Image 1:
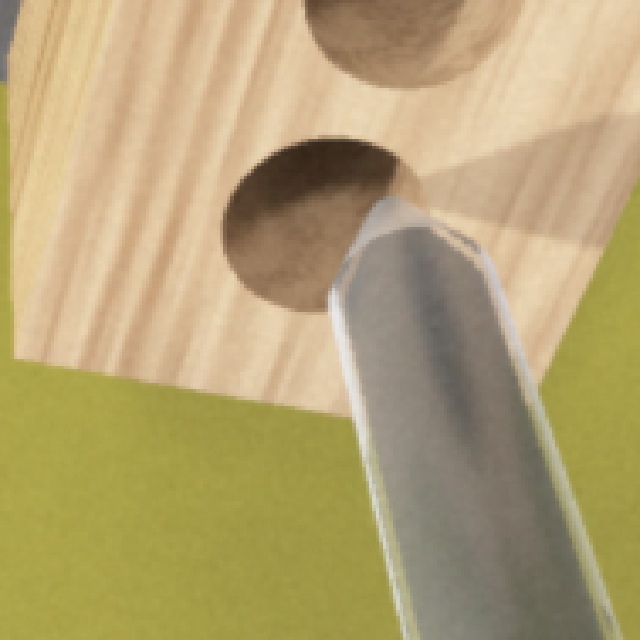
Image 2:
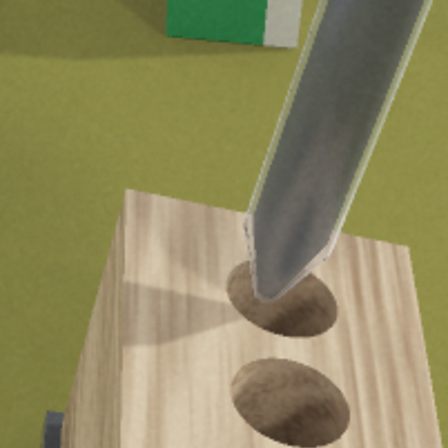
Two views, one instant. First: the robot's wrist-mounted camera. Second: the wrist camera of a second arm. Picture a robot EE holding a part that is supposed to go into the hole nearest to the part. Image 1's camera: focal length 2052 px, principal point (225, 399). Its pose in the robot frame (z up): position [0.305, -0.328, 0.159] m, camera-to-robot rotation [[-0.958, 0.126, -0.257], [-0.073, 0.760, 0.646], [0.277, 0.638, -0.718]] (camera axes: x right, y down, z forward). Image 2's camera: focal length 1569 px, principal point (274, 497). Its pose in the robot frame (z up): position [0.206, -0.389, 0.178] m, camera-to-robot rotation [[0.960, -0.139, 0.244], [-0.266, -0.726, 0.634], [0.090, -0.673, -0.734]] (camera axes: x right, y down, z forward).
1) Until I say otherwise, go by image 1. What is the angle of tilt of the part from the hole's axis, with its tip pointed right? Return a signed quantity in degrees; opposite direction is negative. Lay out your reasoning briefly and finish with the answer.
Tip at (390, 213)
30 mm back along its center line: (470, 496)
If it were straight, that would be at (470, 496)
The difference has a component of 0.0 px right
At about 17.32 px/mm, that's 0.0 / 17.32 = 0.0 mm
Its tail end leans asin(0.0 / 30) = 0° that way
Final answer: 0
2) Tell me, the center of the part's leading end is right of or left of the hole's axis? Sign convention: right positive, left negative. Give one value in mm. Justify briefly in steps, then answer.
Tip at (390, 213), hole at (325, 227)
Gap along the axis ≈ 2.6 mm
Pushed straight in, it lands at (384, 193)
Its miss has a component of 65.7 px right
Scale that way ≈ 14.18 px/mm
Offset = 65.7 / 14.18 = 4.6 mm
Final answer: 4.6
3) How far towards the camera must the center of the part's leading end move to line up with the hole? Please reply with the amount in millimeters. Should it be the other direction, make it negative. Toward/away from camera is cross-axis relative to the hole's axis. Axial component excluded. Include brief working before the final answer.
Image 1: tip at (390, 213), hole at (325, 227)
Image 2: tip at (265, 296), hole at (282, 297)
Let g be the gap along the axis, d the offset away from image 1's camera, and s the offset to the right in image 1
s ≈ 4.6 mm
In image 1 it looks 0.1 mm out along the axis: 0.57 g + 0.82 d - 0.02 s = 0.1
In image 2 it looks -0.7 mm out along the axis: 0.79 g + 0.41 d - 0.45 s = -0.7
Solving: g = 2.5 mm, d = -1.5 mm
Final answer: -1.5
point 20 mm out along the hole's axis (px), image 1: (366, 401)
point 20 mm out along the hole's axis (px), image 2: (330, 172)
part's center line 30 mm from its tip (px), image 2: (340, 95)
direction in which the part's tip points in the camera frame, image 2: [-0.28, 0.66, 0.70]
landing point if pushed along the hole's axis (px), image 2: (259, 311)
